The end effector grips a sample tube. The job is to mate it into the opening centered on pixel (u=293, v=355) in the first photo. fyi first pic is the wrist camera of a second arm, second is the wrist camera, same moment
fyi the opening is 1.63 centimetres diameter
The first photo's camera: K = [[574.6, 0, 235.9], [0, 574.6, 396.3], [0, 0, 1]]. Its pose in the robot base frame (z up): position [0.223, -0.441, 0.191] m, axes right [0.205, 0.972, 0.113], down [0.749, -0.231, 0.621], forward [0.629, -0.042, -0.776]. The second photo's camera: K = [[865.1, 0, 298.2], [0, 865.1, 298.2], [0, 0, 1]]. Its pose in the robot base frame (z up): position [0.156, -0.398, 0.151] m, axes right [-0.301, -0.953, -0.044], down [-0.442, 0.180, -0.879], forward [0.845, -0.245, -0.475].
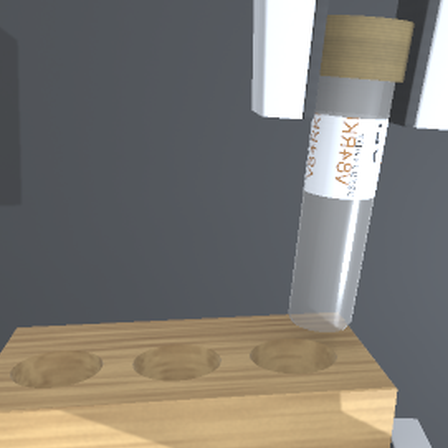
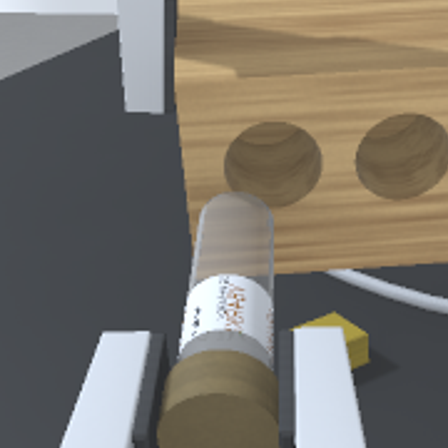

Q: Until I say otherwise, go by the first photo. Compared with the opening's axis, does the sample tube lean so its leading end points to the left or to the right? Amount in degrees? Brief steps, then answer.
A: Leading end at [318, 320]
30 mm back along its center line: [344, 158]
If it were straight, that would be at [328, 157]
The difference has a component of 15.9 px to the right
At about 5.87 px/mm, that's 15.9 / 5.87 = 2.7 mm
Its rear end leans asin(2.7 / 30) = 5° that way, so its leading end points to the left
Final answer: 5° left

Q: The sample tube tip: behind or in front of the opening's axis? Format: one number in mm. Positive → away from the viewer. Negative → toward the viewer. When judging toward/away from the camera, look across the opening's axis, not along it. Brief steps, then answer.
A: The first photo: leading end at [318, 320], opening at [293, 355]
The second photo: leading end at [236, 221], opening at [273, 166]
Let g be the gap along the axis, d the offset away from the first photo's camera, and s the offset to the right in the first photo
s ≈ 4.6 mm
In the first photo it looks 6.9 mm out along the axis: 0.92 g + 0.4 d - 0.01 s = 6.9
In the second photo it looks 8.0 mm out along the axis: 0.51 g + 0.82 d - 0.27 s = 8.0
Solving: g = 3.6 mm, d = 9.0 mm
Final answer: 9.0

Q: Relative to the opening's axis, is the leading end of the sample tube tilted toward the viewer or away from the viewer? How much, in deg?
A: 2° away
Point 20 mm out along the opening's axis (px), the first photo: [296, 247]
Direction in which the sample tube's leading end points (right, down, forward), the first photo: [-0.07, 0.86, 0.50]
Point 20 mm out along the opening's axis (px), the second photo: [283, 236]
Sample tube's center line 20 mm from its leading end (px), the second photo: [231, 292]
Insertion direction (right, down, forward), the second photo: [-0.10, -0.63, 0.77]
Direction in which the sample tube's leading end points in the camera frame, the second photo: [-0.01, -0.59, 0.80]
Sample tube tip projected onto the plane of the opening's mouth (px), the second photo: [236, 209]
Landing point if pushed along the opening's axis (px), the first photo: [318, 337]

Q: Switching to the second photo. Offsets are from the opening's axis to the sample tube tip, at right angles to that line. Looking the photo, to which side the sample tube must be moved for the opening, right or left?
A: Right

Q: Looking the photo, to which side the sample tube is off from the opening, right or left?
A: Left
